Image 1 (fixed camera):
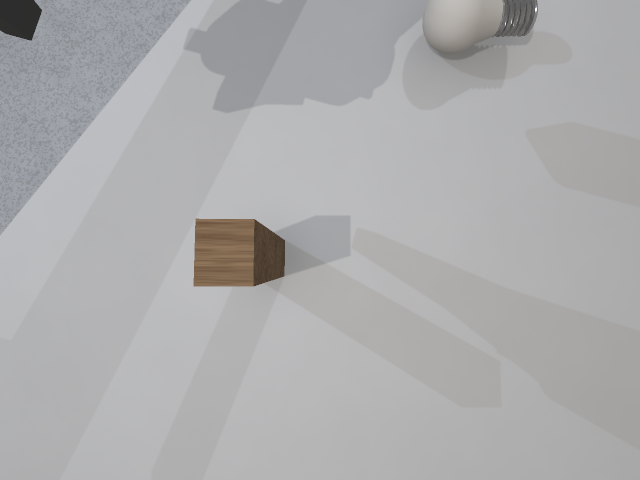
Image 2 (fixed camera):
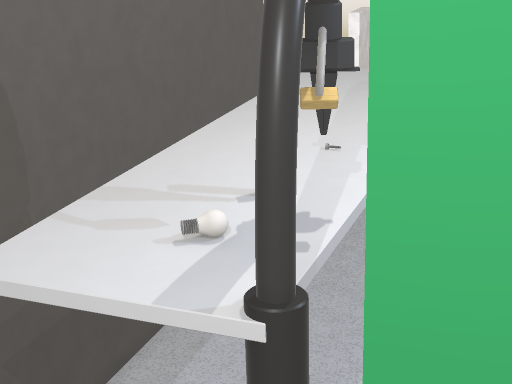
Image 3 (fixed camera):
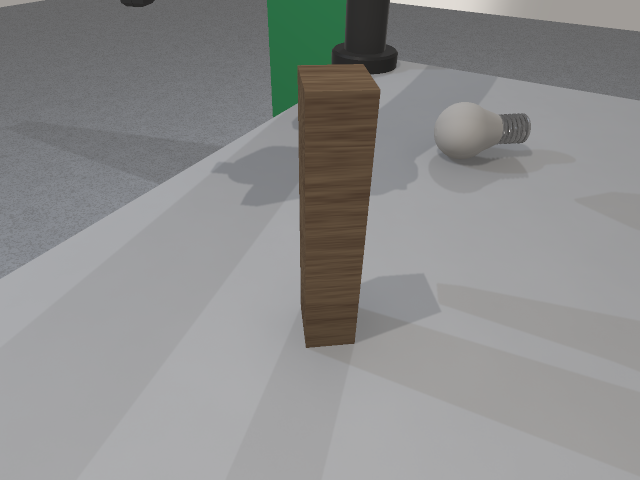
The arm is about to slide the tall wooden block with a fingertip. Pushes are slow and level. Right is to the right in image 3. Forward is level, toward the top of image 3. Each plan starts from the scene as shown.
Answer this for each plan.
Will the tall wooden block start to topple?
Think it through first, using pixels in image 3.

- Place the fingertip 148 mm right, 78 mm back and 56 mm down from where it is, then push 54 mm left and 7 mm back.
Center of mass: (330, 226)
Path: (454, 191) to (331, 197)
The push is 80 mm up, and the edge of the base is 13 mm past the center of mass.
Tipping takes table friction over about 0.2, and most tables have more.
Answer: Yes.

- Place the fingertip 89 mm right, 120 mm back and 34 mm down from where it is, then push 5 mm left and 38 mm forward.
Center of mass: (330, 226)
Path: (320, 196) to (308, 144)
The push is 102 mm up, and the edge of the base is 16 mm past the center of mass.
Tipping takes table friction over about 0.2, and most tables have more.
Answer: Yes.
